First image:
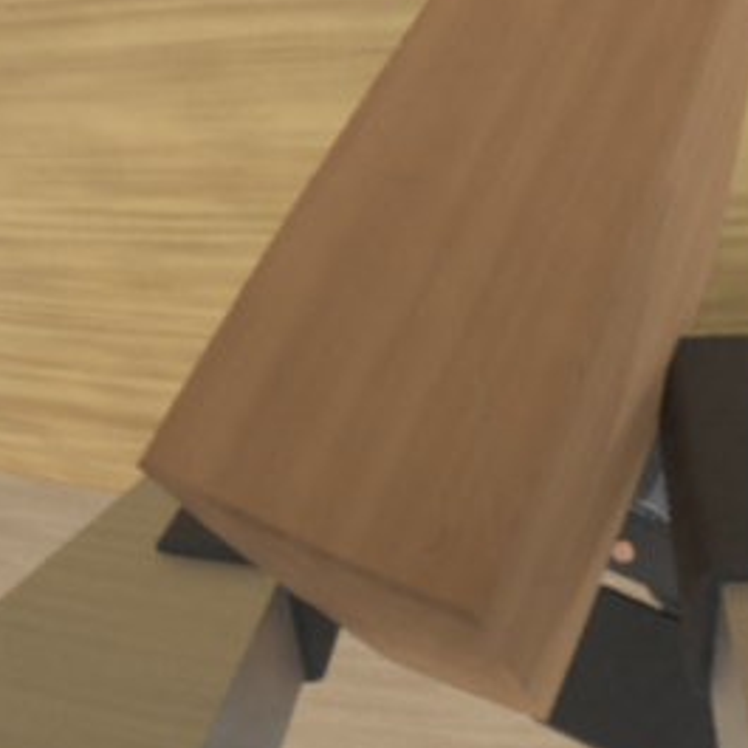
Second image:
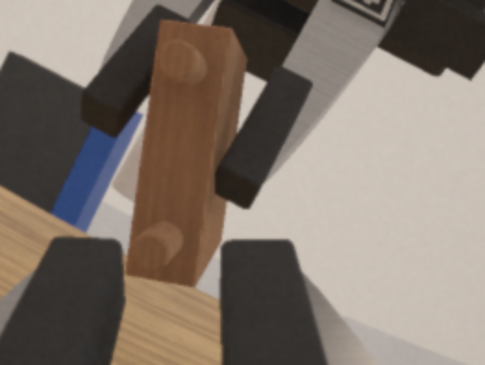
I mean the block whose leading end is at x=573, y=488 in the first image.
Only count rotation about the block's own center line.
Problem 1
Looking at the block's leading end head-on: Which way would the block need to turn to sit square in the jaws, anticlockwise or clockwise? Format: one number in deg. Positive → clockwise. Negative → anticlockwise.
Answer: 19.7
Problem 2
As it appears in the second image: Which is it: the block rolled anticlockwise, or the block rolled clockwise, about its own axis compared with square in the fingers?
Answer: anticlockwise
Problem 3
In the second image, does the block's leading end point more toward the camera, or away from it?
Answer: toward
